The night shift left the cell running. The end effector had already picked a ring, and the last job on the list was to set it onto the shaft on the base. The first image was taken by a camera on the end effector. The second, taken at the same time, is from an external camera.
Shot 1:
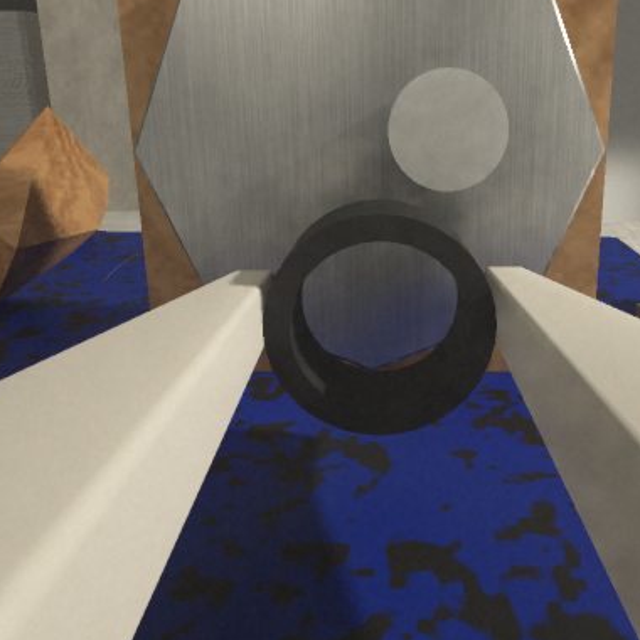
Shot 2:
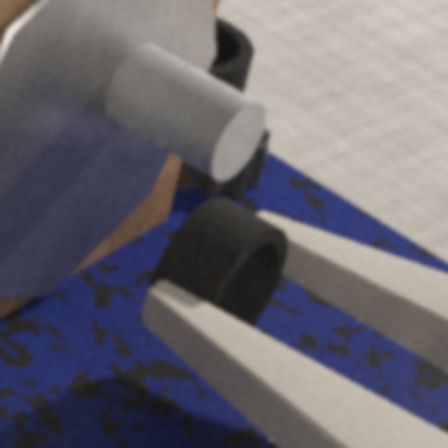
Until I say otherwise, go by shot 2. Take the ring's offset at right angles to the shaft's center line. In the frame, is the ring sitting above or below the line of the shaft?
Below
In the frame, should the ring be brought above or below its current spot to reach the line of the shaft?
Above
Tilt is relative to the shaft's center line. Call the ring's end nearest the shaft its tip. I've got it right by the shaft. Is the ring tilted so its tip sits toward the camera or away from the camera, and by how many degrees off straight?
Tip toward the camera, 3°
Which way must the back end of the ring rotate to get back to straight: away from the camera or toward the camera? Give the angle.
Toward the camera, 3°
